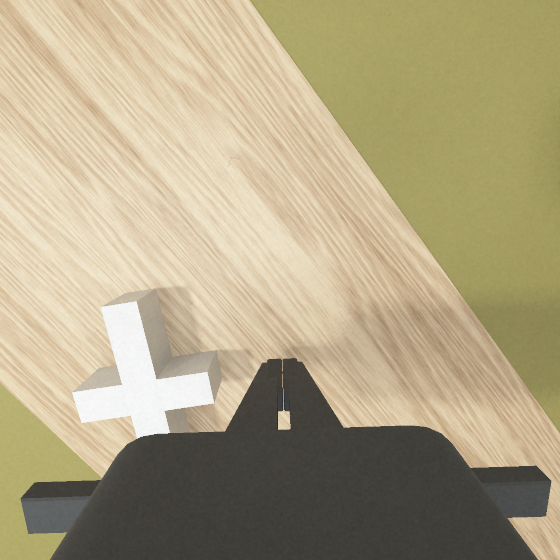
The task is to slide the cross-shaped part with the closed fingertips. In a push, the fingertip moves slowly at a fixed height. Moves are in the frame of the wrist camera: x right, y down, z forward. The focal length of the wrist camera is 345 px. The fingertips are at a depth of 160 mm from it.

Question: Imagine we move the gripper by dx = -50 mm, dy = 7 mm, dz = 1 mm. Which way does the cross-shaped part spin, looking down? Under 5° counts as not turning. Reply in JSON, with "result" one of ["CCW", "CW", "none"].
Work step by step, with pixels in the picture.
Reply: The push goes from [282, 366] to [175, 380].
In the picture, it goes mostly left.
The center of mass is at [152, 384].
The push's line passes through the center of mass.
Pushing left, through the center of mass, slides it with almost no turn.
Answer: {"result": "none"}
